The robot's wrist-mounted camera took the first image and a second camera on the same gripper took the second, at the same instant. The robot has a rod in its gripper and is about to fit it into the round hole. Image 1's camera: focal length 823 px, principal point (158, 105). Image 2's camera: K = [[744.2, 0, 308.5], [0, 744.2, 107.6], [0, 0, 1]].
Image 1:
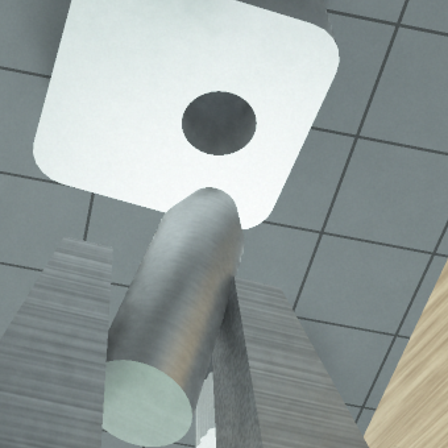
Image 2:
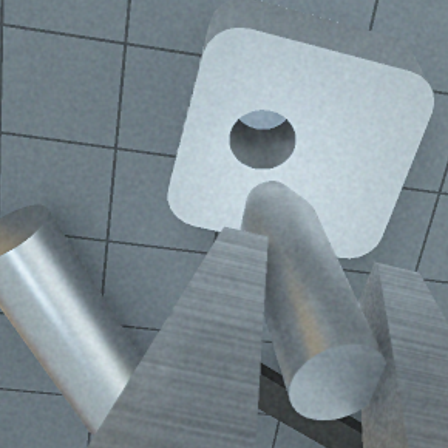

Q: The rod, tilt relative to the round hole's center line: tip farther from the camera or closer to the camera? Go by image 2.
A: Closer
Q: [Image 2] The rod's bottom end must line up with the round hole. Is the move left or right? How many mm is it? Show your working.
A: Tip at (268, 200), round hole at (262, 140)
Gap along the axis ≈ 24.1 mm
Pushed straight in, it lands at (268, 136)
Its miss has a component of 5.6 px right
Scale that way ≈ 5.02 px/mm
Offset = 5.6 / 5.02 = 1.1 mm
So: 1.1 mm left
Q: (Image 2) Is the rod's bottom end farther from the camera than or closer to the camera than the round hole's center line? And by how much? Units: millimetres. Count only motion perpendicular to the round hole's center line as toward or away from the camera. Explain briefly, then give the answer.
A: Image 2: tip at (268, 200), round hole at (262, 140)
Image 1: tip at (212, 209), round hole at (218, 124)
Let g be the gap along the axis, d the offset away from image 2's camera, and s the offset to the right in image 2
s ≈ 1.1 mm
In image 2 it looks 10.2 mm out along the axis: 0.46 g + 0.89 d - 0.01 s = 10.2
In image 1 it looks 13.1 mm out along the axis: 0.51 g - 0.86 d - 0.06 s = 13.1
Solving: g = 24.1 mm, d = -1.0 mm
So: 1.0 mm closer
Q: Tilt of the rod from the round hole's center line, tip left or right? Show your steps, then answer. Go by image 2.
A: Tip at (268, 200)
30 mm back along its center line: (316, 324)
If it were straight, that would be at (269, 320)
The difference has a component of 47.0 px right
At about 7.43 px/mm, that's 47.0 / 7.43 = 6.3 mm
Its rear end leans asin(6.3 / 30) = 12° that way, so its tip points left
So: Left
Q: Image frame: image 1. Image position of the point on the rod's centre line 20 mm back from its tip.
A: (180, 290)
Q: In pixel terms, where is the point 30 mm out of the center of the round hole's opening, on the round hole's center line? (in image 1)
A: (220, 228)
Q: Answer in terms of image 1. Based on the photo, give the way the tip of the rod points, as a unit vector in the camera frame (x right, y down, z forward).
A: [0.27, -0.43, 0.86]
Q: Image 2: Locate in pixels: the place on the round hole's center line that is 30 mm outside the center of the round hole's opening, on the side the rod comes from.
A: (262, 224)
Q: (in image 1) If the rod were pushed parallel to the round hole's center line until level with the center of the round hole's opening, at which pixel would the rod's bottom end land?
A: (212, 128)
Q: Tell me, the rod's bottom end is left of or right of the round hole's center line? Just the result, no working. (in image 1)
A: Left
